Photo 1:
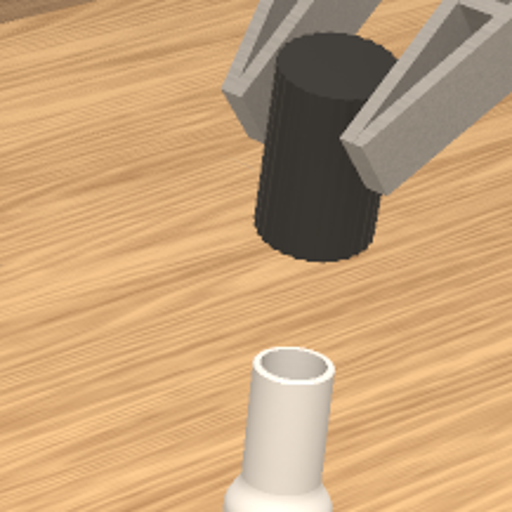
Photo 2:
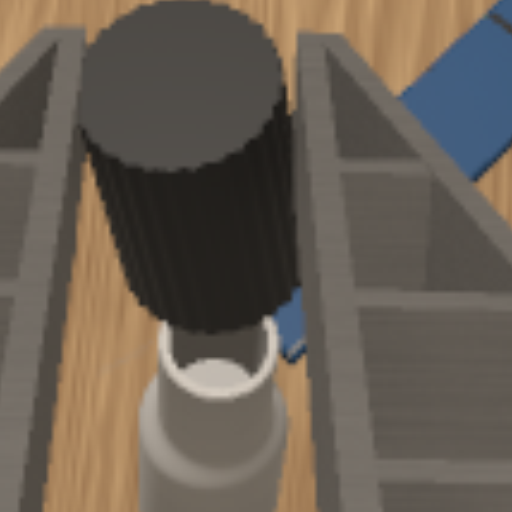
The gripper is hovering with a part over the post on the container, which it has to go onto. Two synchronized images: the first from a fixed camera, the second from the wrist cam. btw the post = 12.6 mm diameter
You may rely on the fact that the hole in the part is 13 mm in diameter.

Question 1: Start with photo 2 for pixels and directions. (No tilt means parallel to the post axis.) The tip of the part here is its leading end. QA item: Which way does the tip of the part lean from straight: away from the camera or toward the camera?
The tip leans 7° toward the camera.
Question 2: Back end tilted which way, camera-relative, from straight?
Away from the camera.
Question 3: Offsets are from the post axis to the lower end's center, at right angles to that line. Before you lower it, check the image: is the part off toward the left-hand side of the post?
Yes
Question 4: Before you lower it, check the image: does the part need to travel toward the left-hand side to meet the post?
No
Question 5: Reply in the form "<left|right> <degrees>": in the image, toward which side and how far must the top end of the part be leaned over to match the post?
right 9
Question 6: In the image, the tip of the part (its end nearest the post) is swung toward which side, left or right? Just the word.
right
